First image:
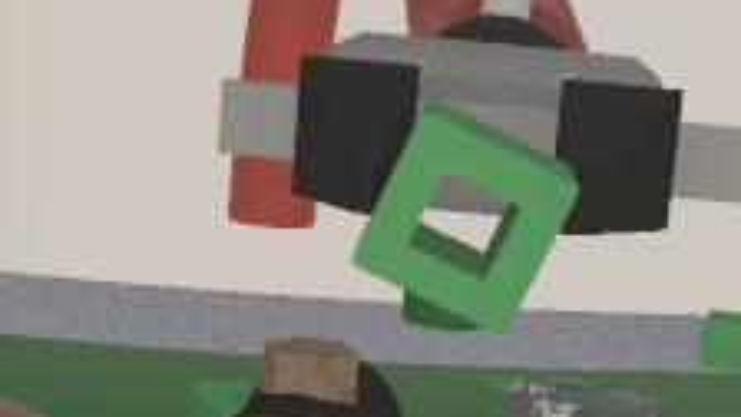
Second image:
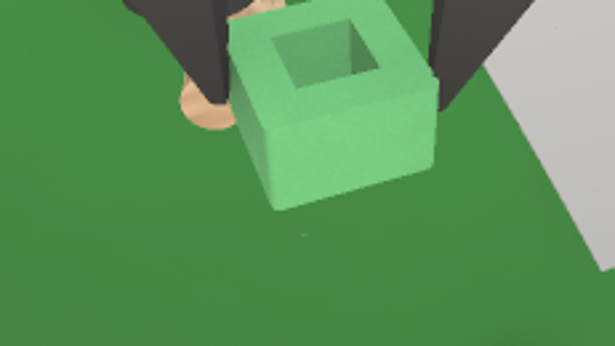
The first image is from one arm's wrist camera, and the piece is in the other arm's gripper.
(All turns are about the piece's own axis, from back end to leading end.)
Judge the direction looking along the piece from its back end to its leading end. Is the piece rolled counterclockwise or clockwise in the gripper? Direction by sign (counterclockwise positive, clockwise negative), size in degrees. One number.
21.2
